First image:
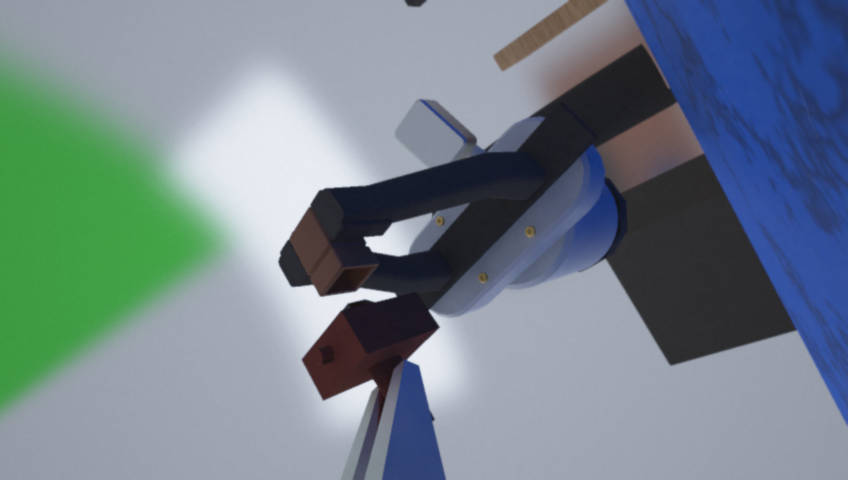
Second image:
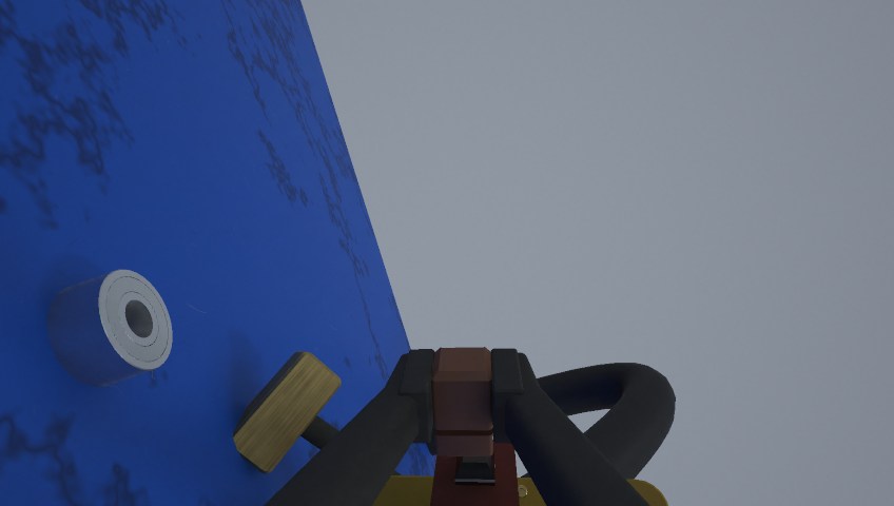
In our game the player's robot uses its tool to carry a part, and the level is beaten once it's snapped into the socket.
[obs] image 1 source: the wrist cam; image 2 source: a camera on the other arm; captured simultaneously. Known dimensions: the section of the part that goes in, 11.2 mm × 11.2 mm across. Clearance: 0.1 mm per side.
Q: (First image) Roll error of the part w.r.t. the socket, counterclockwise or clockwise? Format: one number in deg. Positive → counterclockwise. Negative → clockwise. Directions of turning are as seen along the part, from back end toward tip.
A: 1
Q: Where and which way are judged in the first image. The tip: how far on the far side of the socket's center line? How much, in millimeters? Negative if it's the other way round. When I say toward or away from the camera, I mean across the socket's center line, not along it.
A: 0.0
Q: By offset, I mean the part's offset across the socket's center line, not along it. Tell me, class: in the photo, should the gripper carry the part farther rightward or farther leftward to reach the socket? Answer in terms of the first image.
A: It should carry it farther rightward.
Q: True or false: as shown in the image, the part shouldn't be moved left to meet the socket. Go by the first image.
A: True
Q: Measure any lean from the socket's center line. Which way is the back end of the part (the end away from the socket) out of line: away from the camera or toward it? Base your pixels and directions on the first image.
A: Away from the camera
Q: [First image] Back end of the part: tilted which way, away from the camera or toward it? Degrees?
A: Away from the camera, 2°
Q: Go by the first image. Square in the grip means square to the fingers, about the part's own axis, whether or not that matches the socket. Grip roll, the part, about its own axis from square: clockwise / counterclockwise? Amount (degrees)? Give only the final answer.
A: 0°
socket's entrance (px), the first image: (350, 280)
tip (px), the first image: (351, 307)
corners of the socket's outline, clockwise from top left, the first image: (344, 270), (373, 267), (355, 289), (326, 293)
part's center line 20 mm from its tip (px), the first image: (385, 364)
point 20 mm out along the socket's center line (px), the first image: (381, 335)
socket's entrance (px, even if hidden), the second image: (464, 437)
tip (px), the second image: (475, 454)
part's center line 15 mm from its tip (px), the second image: (476, 496)
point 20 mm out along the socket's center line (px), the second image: (466, 494)
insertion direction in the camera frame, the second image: [-0.04, -0.94, -0.33]
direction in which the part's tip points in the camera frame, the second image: [-0.04, -0.96, -0.29]
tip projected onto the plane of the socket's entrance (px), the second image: (474, 431)
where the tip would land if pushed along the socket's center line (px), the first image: (339, 286)
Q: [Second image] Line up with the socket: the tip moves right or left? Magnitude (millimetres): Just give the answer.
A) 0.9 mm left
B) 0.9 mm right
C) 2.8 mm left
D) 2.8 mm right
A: C
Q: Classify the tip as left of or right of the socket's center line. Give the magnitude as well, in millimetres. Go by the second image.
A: right, 2.8 mm
